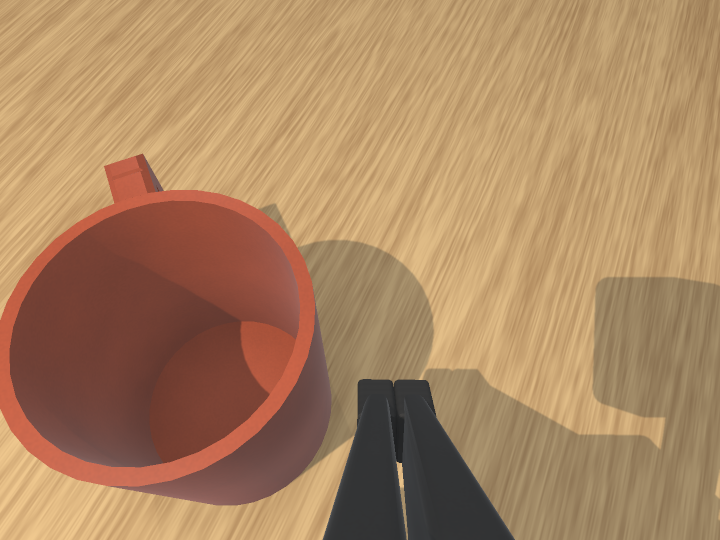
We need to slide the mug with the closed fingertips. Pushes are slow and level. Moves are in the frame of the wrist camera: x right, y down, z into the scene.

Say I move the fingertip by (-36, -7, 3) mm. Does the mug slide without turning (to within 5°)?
Yes

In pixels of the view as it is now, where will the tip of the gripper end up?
(268, 374)
